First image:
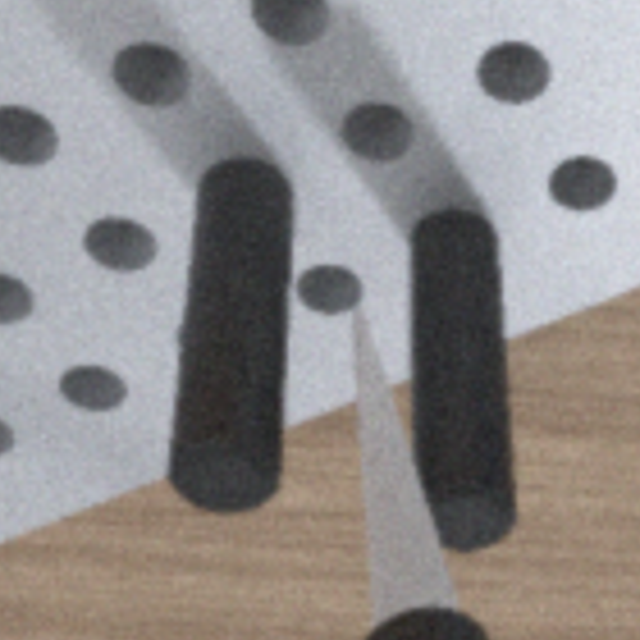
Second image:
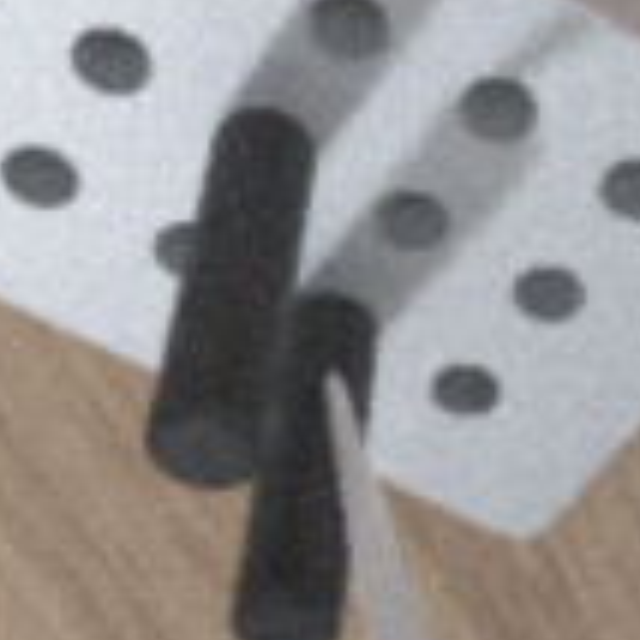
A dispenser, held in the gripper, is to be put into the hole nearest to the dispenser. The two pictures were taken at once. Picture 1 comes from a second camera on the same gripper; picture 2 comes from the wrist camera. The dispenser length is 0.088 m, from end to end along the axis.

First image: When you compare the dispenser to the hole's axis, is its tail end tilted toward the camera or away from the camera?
toward
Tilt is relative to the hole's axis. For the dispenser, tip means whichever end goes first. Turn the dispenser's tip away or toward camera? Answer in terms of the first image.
toward
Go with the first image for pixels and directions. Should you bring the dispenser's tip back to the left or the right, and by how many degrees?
The right, 6°
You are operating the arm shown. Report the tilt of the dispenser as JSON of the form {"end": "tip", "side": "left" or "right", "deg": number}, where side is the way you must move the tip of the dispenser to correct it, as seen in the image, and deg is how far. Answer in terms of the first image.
{"end": "tip", "side": "right", "deg": 6}
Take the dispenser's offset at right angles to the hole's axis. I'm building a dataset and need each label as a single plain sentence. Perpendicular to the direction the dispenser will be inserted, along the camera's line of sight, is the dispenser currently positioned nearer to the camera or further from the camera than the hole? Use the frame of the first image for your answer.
It is positioned further from the camera.
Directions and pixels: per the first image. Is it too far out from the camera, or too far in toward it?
Too far out from the camera, 5 mm.
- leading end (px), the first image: (358, 315)
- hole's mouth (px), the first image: (377, 132)
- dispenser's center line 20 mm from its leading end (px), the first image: (381, 432)
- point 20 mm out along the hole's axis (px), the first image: (377, 269)
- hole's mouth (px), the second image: (411, 221)
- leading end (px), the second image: (332, 380)
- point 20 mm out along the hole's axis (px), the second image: (393, 369)
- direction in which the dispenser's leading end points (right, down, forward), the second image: [-0.26, -0.71, 0.66]
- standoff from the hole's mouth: 21 mm
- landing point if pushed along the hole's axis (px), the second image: (356, 224)
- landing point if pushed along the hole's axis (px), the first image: (360, 171)
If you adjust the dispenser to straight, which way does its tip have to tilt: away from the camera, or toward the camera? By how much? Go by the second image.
Toward the camera, 3 degrees
